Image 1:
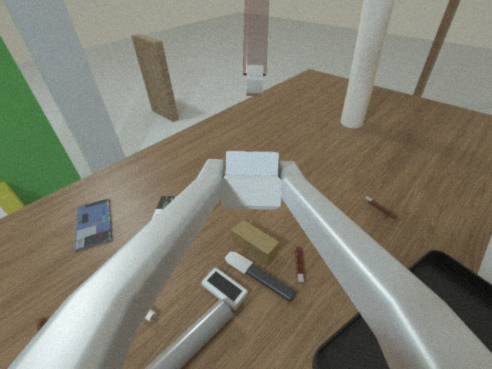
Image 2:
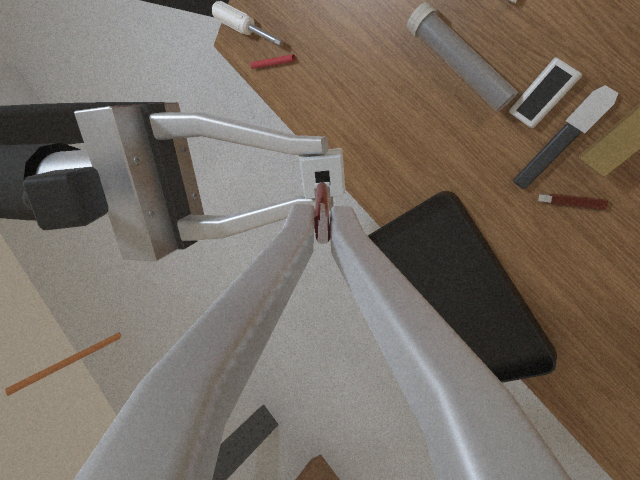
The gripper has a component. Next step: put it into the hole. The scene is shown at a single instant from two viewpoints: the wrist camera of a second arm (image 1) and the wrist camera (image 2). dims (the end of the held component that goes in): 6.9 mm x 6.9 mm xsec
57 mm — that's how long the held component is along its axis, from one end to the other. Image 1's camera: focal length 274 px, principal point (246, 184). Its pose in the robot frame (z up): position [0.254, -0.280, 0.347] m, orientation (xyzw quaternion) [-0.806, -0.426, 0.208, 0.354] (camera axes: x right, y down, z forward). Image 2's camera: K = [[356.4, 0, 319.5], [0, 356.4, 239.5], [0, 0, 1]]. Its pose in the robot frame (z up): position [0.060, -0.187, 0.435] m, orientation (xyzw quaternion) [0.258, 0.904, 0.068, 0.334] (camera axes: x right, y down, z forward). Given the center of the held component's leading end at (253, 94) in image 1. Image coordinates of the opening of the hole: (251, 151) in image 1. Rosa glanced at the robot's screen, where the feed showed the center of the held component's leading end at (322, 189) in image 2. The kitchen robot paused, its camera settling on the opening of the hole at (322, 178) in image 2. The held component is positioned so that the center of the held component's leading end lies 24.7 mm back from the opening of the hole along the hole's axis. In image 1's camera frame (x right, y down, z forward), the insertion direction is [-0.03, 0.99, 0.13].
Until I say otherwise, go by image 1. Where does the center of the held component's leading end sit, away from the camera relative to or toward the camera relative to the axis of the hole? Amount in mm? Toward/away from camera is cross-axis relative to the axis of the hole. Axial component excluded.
0.0 mm
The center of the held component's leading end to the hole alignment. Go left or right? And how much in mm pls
0.3 mm left
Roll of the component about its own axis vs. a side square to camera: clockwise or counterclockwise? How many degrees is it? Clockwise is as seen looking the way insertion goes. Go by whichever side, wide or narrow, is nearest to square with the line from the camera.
Unclear from this view: somewhere between 11.0° clockwise and 19.0° counterclockwise. I'd look again from closer, or from another side.
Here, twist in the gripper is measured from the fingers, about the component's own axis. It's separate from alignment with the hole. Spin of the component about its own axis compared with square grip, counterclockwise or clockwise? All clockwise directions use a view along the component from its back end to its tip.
Counterclockwise
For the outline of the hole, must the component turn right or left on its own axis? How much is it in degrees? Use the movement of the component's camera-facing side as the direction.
0.0°
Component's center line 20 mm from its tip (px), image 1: (255, 46)
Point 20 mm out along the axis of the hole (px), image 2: (322, 186)
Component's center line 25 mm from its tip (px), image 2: (322, 203)
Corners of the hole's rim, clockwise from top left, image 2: (314, 171), (329, 170), (330, 184), (316, 186)
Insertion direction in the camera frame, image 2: [0.01, -0.36, 0.93]
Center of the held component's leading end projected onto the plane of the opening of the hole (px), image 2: (322, 178)
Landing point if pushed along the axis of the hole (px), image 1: (252, 151)
